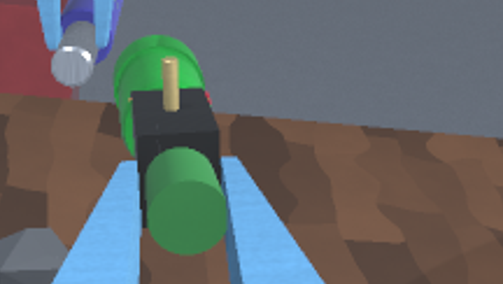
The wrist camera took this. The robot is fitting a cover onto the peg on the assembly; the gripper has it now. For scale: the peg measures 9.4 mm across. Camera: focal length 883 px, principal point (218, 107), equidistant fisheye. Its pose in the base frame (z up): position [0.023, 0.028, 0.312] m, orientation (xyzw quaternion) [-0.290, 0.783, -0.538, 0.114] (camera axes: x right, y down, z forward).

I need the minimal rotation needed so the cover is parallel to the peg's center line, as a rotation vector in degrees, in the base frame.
[-1, 0, -4]
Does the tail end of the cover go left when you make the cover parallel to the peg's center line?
Yes
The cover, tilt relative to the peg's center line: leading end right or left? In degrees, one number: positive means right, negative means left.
-4
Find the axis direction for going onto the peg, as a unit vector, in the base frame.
[0.61, -0.78, -0.10]
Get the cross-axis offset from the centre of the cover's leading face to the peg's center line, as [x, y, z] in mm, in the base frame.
[14.8, 11.7, -0.3]
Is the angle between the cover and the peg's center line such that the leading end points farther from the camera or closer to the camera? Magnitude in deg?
1° farther
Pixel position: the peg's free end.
(71, 67)
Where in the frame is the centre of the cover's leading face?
(156, 76)
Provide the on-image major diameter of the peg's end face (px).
35
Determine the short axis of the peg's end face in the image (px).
33
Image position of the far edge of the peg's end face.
(68, 83)
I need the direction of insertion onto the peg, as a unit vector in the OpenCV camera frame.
[-0.06, -0.31, 0.95]
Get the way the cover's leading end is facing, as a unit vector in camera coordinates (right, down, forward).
[-0.13, -0.31, 0.94]
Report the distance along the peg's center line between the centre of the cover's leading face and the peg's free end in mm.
1 mm
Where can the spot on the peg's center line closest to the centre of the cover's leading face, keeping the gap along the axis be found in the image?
(70, 69)
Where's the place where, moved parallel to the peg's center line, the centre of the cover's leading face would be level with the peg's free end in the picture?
(156, 75)
